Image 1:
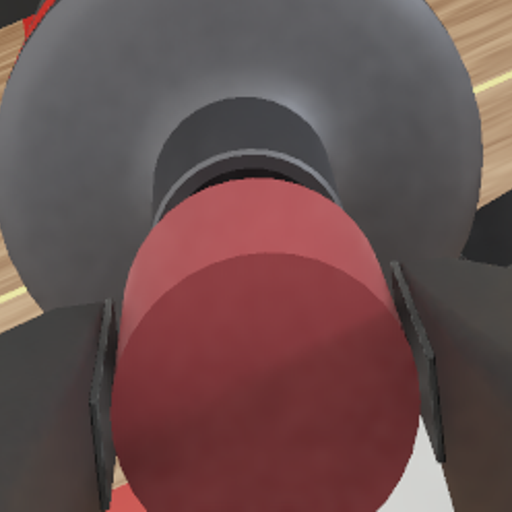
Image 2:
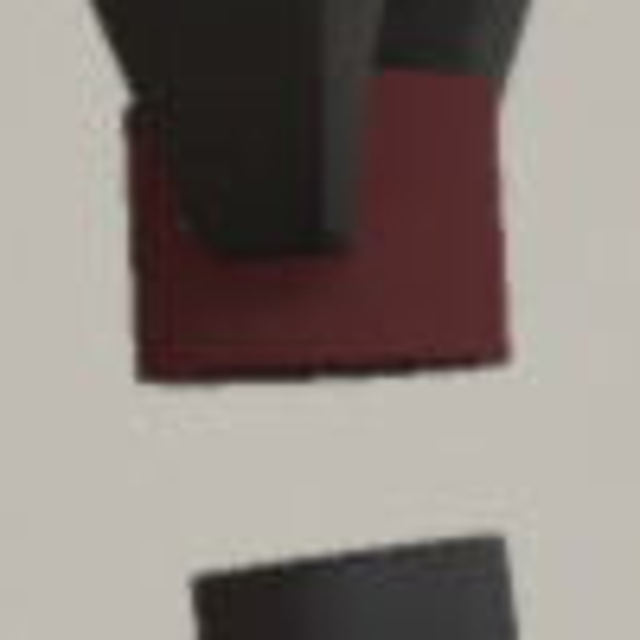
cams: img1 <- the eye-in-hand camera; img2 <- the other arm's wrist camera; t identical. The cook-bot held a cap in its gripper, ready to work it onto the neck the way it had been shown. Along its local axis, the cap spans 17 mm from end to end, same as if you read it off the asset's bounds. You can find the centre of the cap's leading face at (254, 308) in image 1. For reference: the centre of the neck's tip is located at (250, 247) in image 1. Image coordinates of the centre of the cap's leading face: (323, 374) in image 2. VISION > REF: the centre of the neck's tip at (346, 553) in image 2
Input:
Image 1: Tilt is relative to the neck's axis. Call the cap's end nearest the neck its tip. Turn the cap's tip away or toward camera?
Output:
toward

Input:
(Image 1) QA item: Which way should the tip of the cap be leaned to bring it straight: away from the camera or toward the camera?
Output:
The tip should be leaned 4.9° toward the camera.

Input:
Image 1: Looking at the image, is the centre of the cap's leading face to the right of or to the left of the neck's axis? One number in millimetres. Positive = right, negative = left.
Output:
0
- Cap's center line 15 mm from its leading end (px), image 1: (265, 393)
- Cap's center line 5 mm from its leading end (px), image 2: (319, 295)
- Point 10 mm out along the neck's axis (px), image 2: (325, 395)
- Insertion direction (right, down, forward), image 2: [0.13, 0.99, -0.06]
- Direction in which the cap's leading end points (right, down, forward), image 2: [0.05, 1.00, -0.04]
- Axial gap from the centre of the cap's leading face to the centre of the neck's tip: 11 mm
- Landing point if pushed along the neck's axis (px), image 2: (347, 552)
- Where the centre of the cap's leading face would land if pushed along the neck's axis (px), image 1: (248, 247)

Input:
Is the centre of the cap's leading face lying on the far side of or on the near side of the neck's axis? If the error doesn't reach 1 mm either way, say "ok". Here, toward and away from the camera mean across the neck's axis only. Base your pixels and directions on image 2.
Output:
ok

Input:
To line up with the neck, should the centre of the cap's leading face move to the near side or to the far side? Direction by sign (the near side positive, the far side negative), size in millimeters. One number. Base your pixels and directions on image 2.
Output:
0
